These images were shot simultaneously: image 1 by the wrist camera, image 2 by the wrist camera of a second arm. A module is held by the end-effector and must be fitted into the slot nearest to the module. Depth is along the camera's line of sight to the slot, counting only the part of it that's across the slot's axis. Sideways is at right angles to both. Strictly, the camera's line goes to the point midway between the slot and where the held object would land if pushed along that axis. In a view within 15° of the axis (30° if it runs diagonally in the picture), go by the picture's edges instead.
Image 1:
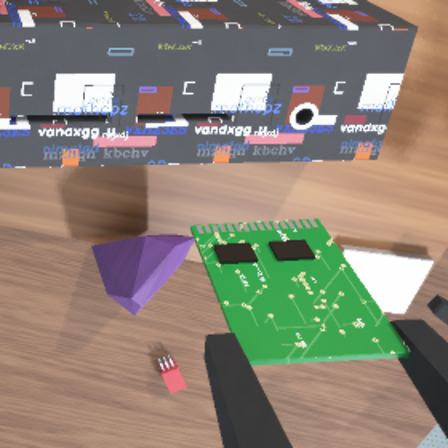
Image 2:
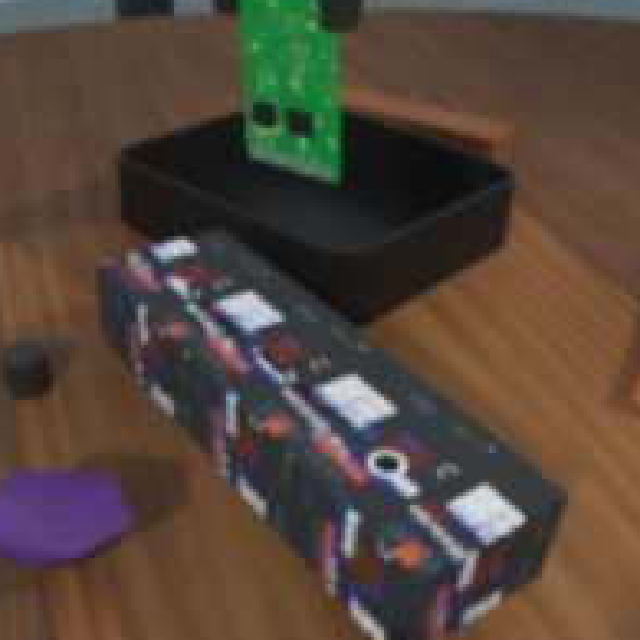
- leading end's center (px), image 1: [253, 224]
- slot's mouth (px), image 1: [185, 117]
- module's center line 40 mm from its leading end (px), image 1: [313, 334]
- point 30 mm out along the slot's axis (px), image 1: [217, 160]
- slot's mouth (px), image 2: [290, 377]
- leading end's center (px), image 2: [292, 168]
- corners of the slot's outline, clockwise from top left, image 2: [254, 350], [261, 347], [329, 407], [321, 410]
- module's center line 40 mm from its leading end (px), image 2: [285, 16]
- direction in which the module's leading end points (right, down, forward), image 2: [0.07, 0.83, 0.55]
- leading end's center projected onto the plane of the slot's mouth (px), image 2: [285, 370]
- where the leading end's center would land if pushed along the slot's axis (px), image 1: [176, 115]

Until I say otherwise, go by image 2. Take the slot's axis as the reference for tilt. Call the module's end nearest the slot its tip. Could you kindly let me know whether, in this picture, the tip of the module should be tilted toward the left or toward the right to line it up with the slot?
The tip should be tilted toward the left.

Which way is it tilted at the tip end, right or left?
right

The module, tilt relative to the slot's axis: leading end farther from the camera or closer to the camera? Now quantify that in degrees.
closer, 5°

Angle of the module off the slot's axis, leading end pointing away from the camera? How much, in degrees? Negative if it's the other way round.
-5

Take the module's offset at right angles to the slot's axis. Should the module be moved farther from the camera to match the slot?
No

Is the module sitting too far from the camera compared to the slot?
Yes

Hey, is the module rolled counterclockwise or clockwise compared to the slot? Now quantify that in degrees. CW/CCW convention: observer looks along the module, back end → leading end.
counterclockwise, 6°

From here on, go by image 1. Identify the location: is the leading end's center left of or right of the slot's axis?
left

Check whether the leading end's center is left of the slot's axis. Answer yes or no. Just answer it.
yes
